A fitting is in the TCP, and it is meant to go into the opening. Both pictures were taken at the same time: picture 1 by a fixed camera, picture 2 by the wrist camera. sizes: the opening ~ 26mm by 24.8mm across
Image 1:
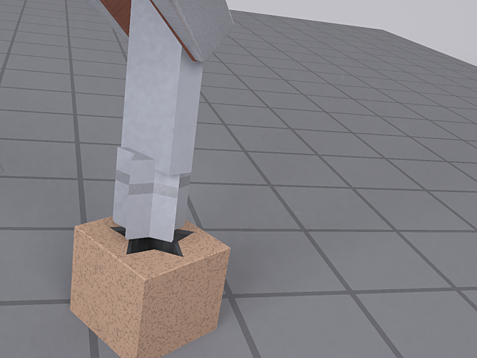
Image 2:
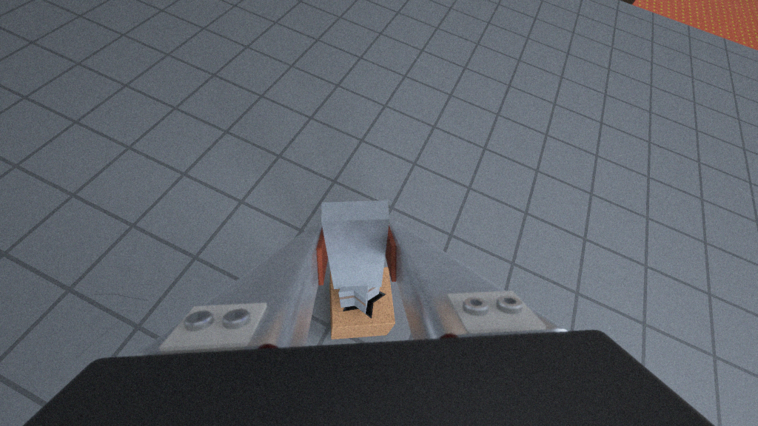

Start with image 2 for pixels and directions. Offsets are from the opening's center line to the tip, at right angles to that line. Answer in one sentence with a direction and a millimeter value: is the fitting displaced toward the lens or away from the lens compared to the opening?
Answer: It is displaced 1 mm toward the lens.
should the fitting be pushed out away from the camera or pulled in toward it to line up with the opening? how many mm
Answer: pushed out away from the camera, 1 mm
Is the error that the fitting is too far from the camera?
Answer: No
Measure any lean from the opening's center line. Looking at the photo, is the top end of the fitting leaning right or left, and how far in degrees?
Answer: Left, 6°
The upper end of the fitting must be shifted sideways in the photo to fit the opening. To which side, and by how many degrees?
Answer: Right, 6°
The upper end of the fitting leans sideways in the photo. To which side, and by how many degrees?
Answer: Left, 6°
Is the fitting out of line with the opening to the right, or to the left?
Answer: left
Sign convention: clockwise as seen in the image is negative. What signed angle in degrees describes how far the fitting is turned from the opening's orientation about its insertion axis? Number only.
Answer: -2
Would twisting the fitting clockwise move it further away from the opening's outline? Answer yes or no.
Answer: Yes
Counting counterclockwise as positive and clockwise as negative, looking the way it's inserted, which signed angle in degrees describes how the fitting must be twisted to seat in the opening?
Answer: 2°
